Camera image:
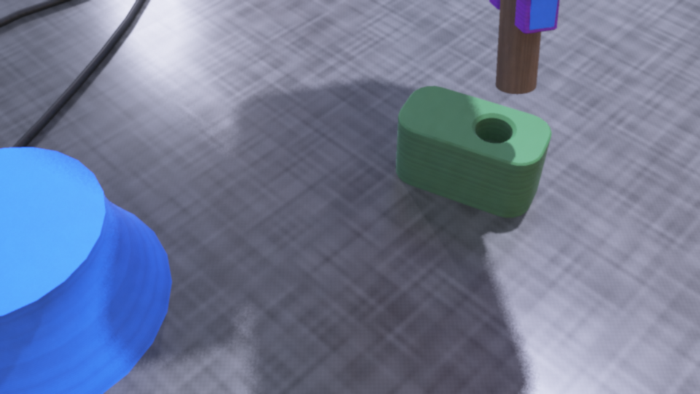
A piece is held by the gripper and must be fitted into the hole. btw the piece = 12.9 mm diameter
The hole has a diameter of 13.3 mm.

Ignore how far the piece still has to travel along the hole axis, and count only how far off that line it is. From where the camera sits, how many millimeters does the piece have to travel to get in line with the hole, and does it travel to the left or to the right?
4 mm, to the left
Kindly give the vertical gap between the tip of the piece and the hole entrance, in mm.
24
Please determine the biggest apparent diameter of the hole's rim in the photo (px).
38
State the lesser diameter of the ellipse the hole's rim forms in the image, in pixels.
25
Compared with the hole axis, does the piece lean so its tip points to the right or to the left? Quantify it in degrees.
6° right
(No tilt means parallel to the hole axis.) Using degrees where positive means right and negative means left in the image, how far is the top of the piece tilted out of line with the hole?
-6°
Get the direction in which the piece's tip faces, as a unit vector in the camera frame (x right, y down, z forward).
[0.06, 0.83, 0.56]
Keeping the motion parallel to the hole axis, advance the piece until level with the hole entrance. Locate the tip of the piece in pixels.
[505, 139]
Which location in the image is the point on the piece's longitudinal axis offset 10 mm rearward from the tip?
[518, 56]
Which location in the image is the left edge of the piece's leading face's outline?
[495, 84]
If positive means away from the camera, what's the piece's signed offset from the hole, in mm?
-5 mm
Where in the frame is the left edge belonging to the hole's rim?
[475, 124]
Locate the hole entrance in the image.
[494, 127]
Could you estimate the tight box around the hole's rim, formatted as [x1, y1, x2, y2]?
[475, 115, 513, 141]
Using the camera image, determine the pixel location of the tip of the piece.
[515, 85]
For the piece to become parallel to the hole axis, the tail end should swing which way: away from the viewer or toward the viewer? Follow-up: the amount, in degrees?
13° toward
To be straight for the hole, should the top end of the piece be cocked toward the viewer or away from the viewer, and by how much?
Toward the viewer, 13°
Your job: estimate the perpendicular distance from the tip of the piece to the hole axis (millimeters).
7
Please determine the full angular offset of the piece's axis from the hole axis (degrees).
14
